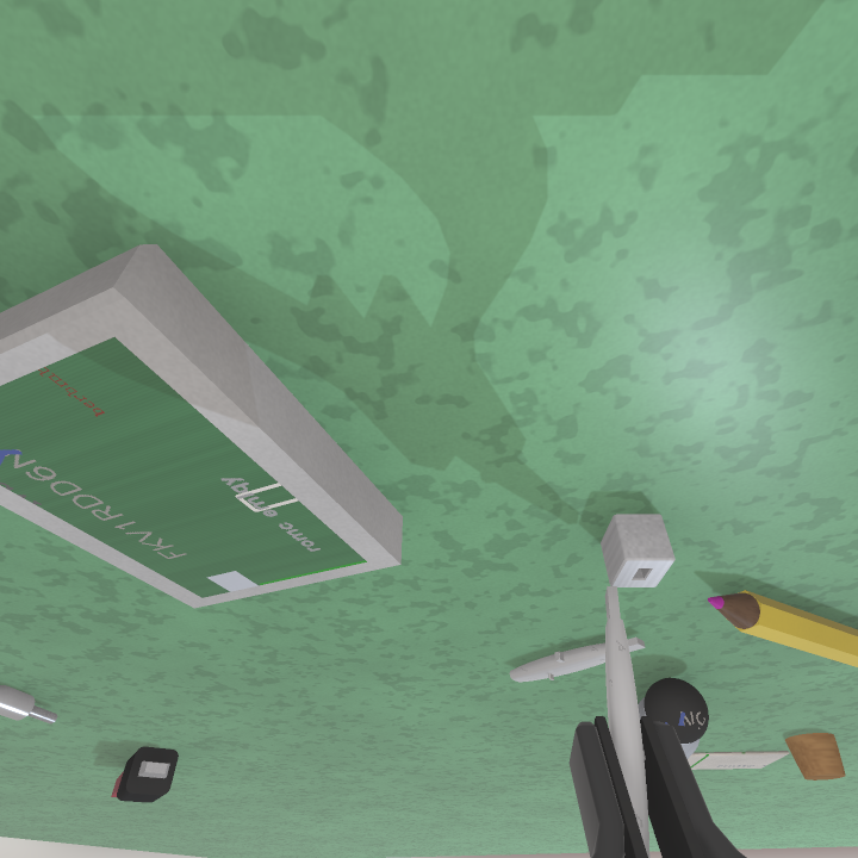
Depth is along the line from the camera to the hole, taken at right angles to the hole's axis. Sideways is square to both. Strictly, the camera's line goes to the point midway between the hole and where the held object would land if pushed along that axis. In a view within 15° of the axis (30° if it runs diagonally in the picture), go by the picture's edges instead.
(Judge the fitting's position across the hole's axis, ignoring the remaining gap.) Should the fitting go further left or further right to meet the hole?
right

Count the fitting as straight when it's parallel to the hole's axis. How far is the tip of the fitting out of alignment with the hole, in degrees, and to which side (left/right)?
6 degrees, right

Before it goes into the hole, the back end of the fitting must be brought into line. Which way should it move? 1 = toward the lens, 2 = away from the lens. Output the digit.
2

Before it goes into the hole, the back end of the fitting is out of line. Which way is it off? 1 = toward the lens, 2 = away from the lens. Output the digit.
1

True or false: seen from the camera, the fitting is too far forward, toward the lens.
False

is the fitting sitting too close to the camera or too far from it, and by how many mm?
too far from the camera, 3 mm

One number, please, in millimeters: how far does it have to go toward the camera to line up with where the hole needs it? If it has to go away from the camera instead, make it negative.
+3 mm
